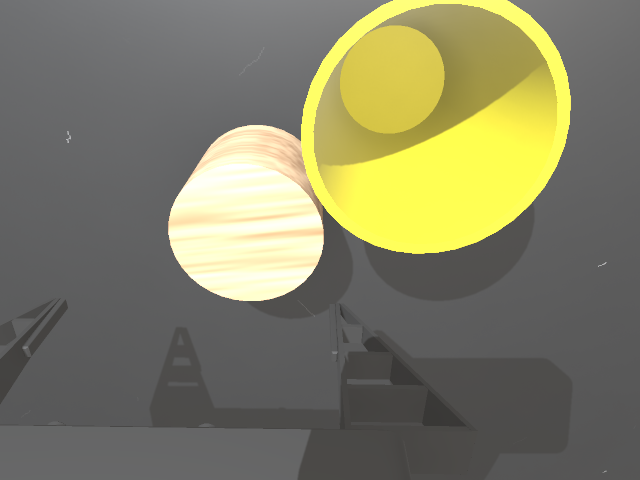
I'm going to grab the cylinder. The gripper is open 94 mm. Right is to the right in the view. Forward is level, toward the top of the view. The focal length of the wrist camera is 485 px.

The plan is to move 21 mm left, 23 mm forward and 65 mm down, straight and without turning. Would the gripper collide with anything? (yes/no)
yes

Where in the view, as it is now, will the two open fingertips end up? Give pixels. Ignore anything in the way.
(74, 178) and (281, 183)

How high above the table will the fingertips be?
19 mm
